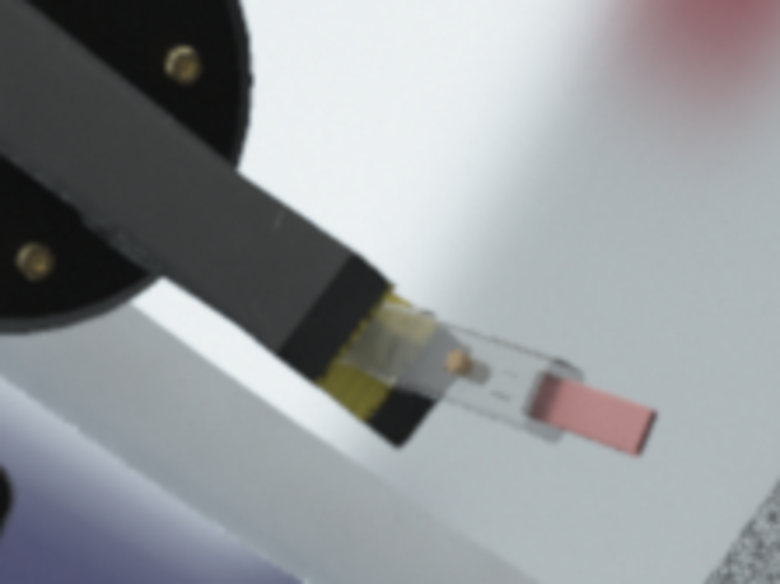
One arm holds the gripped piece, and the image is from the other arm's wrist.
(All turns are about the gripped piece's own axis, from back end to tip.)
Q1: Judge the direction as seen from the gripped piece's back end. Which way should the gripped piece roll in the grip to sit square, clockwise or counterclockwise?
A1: Counterclockwise

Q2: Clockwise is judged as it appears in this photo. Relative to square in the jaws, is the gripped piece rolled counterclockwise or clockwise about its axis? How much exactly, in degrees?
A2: Counterclockwise, 12°
